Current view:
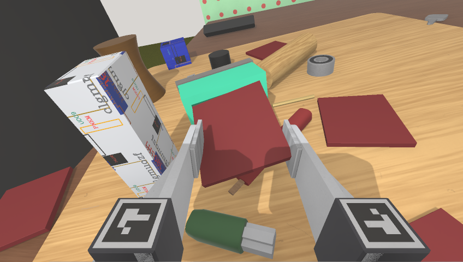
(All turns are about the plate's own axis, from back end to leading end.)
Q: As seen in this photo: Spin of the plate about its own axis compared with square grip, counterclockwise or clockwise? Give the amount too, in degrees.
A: counterclockwise, 18 degrees

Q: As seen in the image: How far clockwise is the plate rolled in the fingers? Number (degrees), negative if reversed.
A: -18

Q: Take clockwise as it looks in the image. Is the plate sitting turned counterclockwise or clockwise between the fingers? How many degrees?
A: counterclockwise, 18 degrees
